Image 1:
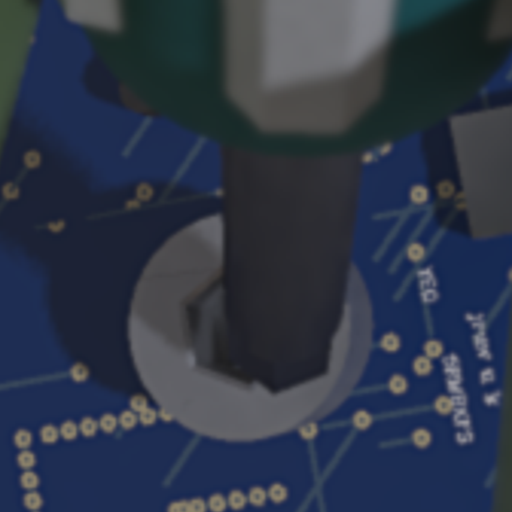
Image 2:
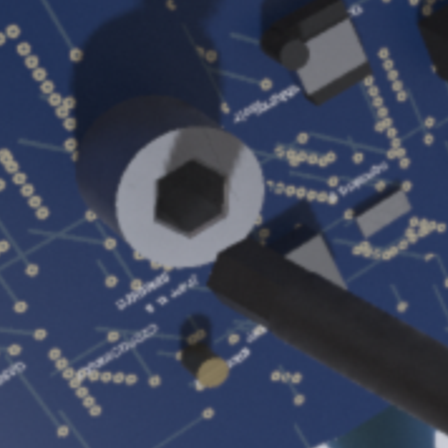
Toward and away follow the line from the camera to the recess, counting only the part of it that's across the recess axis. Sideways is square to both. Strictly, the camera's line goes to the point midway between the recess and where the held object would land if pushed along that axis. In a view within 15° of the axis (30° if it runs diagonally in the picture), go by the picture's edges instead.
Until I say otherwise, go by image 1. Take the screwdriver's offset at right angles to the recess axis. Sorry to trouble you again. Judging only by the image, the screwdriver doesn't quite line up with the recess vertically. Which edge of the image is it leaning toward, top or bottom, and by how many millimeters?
Bottom, 1 mm
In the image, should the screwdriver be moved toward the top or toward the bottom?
Top
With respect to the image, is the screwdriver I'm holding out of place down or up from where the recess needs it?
down
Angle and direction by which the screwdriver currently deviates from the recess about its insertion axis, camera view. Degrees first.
17° clockwise
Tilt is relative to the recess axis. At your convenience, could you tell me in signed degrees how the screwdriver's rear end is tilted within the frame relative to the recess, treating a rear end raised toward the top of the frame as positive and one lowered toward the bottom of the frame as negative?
+16°
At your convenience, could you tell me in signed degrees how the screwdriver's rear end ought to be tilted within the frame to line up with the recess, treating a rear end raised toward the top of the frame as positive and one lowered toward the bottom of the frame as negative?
-16°
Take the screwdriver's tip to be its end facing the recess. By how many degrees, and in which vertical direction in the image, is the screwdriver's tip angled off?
16° down
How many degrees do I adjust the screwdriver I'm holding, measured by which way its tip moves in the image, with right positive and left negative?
11°
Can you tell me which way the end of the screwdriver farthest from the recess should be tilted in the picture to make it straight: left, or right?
Left
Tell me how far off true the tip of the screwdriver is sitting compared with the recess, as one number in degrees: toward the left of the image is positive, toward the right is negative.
11°
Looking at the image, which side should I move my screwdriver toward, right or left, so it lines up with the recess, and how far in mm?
Left, 5 mm
